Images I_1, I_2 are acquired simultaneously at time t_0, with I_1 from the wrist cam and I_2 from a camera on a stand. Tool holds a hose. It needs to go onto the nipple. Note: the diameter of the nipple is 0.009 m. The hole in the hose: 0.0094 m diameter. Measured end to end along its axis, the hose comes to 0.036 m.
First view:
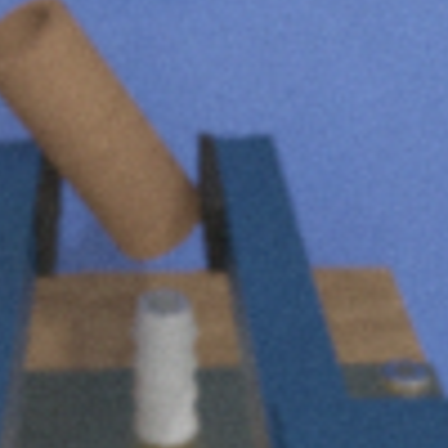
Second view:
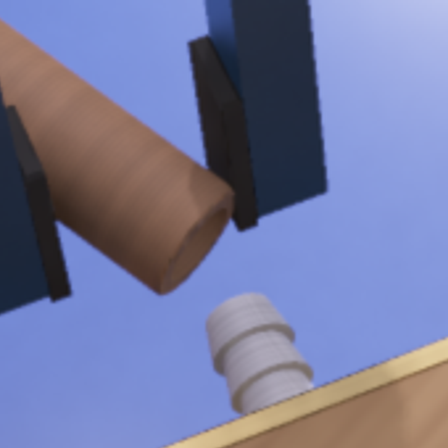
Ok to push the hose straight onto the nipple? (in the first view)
Not yet. Swing the hose's back end 30 deg to the right and 13 deg further from the camera, pivoting on its leading end. Move the hose 2.5 mm nearer to the camera. Then push it straight on.
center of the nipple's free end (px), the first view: (163, 303)
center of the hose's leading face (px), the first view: (162, 223)
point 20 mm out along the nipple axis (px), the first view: (162, 171)
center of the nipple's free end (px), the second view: (237, 314)
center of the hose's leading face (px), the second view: (199, 244)
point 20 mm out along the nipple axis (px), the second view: (166, 165)
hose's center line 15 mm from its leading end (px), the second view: (86, 161)
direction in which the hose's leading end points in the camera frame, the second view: [0.80, 0.58, -0.15]
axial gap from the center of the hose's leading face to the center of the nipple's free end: 10.9 mm
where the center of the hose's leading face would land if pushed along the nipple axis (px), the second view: (238, 326)
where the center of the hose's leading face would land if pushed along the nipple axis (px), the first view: (163, 293)
